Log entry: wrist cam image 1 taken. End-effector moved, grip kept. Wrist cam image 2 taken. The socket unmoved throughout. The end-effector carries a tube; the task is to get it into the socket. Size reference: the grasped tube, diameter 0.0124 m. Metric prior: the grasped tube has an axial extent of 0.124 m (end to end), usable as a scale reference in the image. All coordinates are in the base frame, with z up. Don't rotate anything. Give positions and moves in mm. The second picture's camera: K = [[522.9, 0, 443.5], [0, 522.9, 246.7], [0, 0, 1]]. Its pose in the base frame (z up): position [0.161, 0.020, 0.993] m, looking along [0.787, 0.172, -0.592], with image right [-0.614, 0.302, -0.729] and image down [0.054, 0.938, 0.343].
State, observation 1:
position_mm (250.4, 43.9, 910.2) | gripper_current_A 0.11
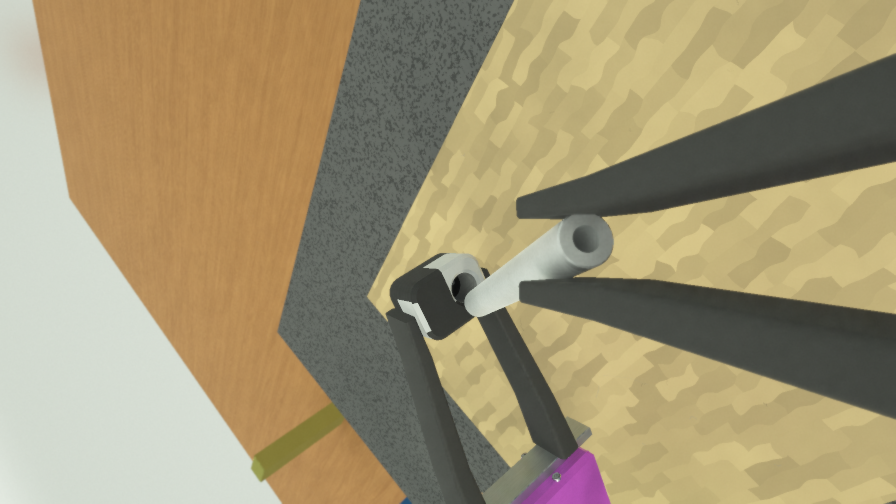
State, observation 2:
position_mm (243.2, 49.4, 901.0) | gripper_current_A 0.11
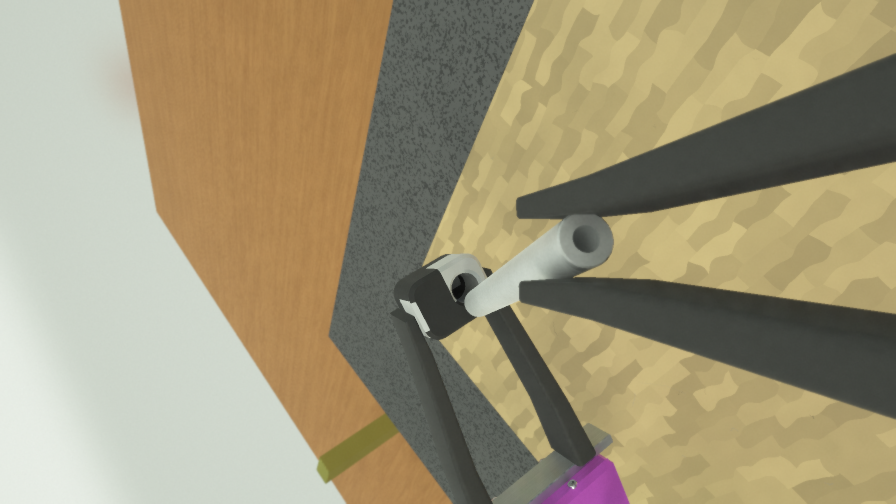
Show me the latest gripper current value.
0.11 A
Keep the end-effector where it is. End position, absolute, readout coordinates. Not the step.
(243.2, 49.4, 901.0)
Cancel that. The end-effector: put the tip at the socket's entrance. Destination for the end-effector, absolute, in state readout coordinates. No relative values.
(246.3, 41.9, 902.3)
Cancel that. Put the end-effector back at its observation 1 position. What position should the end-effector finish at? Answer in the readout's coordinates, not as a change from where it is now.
(250.4, 43.9, 910.2)
